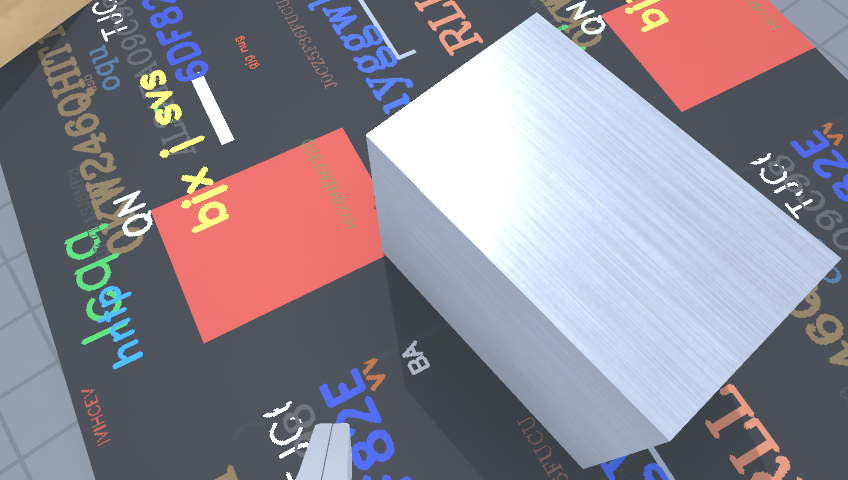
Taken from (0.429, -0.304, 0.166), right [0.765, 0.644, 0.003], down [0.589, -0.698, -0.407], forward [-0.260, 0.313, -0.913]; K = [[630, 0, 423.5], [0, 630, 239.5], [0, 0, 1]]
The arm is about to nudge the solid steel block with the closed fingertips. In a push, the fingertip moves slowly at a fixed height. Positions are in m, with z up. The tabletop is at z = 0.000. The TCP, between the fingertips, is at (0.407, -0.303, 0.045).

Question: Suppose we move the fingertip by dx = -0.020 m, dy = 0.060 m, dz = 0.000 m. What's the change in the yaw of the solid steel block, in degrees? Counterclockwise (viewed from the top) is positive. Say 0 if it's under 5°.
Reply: -21

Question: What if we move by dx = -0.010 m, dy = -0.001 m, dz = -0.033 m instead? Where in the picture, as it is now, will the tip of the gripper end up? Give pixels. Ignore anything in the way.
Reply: (318, 428)

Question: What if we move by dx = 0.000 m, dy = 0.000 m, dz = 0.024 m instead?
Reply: (313, 415)

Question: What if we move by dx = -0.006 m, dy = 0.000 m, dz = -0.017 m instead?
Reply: (324, 427)

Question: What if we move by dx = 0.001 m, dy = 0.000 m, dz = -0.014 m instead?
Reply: (348, 449)

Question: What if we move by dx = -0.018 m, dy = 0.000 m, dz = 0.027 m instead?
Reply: (226, 335)
